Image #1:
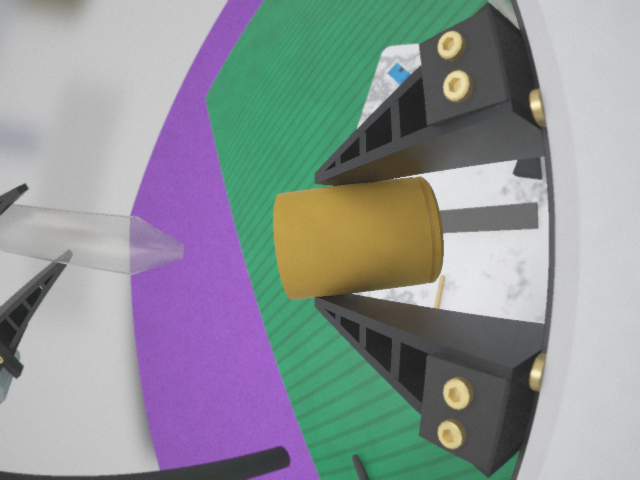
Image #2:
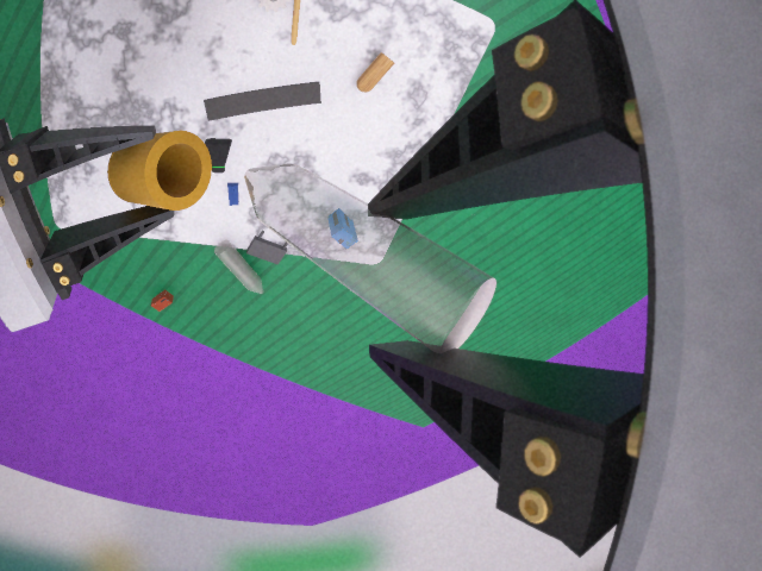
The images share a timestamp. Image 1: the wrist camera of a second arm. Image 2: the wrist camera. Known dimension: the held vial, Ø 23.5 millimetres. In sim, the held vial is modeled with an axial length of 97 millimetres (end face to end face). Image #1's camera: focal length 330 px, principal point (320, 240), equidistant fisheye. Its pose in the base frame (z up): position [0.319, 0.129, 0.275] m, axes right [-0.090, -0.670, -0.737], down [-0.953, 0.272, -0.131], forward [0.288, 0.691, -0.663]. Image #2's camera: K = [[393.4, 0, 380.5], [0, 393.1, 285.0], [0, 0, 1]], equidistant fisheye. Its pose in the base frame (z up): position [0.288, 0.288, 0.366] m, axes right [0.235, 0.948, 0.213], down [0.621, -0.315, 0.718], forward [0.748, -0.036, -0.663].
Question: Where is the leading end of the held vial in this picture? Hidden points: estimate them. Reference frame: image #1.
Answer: (181, 251)

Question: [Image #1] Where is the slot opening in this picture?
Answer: (287, 246)

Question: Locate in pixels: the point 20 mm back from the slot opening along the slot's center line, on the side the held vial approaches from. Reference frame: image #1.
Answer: (232, 253)

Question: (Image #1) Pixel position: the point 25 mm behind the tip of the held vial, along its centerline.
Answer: (125, 244)

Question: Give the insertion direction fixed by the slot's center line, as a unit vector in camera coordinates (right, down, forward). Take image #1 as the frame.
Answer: [0.99, -0.12, -0.09]

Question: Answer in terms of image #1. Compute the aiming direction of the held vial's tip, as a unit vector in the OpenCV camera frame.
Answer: [0.99, 0.11, 0.12]

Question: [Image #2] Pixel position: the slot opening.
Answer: (179, 170)

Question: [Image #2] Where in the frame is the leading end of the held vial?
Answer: (250, 175)

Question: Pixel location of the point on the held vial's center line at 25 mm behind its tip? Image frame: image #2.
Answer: (289, 200)

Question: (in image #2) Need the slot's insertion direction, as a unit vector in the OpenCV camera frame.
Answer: [-0.86, -0.23, 0.46]

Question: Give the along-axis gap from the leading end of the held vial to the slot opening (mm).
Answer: 43.2

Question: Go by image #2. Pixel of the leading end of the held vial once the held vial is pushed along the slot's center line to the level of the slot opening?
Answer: (190, 171)

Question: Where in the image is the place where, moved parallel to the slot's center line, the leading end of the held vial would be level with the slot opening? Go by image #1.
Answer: (288, 238)

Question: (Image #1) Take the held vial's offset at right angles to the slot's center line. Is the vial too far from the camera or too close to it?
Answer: Too far from the camera, by 5.1 mm.

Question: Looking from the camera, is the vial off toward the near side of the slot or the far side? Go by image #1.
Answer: Far side

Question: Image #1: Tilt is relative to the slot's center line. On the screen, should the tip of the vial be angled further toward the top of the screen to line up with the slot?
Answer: Yes

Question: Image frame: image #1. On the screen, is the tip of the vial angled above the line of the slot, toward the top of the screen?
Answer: No

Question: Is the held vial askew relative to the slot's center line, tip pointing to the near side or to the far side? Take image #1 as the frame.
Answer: far side
